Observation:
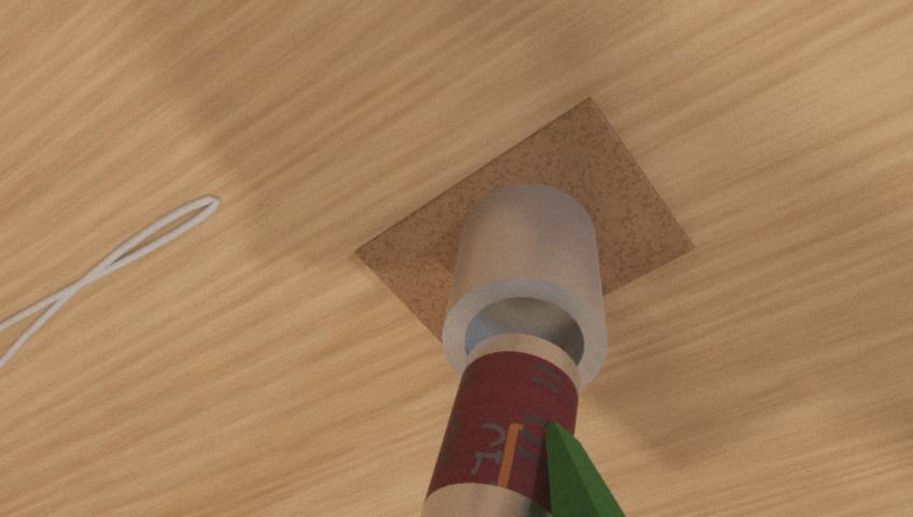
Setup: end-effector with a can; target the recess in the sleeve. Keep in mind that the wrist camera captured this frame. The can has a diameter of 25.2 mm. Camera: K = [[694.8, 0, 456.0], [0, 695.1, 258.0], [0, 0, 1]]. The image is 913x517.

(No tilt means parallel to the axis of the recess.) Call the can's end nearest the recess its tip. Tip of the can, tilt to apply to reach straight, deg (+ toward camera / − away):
-4°

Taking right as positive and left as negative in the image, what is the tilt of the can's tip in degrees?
7°

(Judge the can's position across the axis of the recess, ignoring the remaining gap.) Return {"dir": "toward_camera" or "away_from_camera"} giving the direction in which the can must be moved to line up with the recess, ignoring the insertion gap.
{"dir": "toward_camera"}

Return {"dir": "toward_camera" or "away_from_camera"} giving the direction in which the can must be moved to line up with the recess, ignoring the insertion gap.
{"dir": "toward_camera"}

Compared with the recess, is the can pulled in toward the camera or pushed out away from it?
Pushed out
